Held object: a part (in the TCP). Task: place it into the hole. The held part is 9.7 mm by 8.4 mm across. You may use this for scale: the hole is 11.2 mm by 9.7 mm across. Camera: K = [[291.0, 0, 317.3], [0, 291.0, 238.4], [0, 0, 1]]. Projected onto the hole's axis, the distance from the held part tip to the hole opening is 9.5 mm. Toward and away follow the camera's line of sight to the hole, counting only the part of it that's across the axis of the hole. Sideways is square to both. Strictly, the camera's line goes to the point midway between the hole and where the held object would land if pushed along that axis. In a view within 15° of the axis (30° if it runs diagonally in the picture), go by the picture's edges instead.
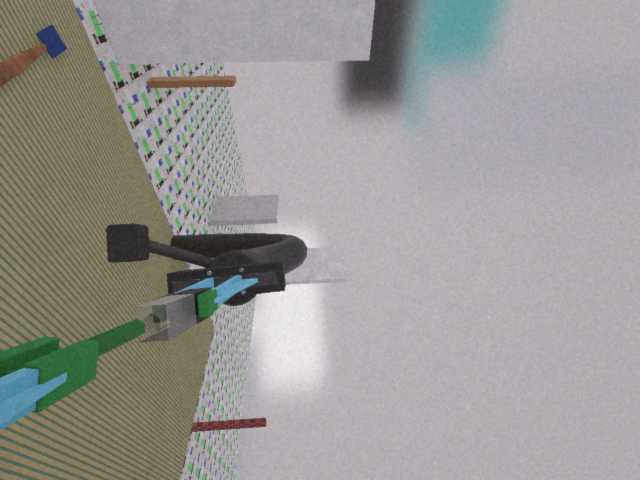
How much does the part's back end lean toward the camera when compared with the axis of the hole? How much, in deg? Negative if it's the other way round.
2
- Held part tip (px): [137, 327]
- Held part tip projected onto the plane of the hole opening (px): [148, 322]
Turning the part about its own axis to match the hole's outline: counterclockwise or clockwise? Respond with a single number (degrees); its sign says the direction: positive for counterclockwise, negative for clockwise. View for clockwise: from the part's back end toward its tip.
4
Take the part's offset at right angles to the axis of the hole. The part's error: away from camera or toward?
Away from the camera.
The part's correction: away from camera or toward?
Toward the camera.
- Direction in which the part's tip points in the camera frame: [0.03, 0.01, 1.00]
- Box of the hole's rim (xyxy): [143, 314, 160, 333]
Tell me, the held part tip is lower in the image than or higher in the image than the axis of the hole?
Higher
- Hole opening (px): [151, 323]
